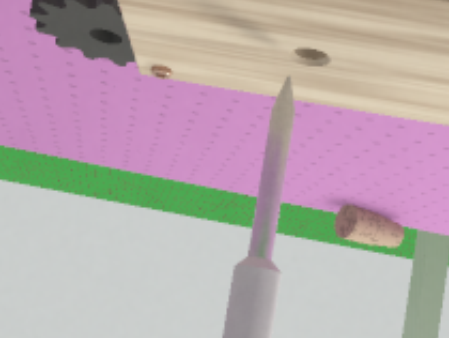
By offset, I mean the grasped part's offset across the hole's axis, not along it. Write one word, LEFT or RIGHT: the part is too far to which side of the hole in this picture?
LEFT
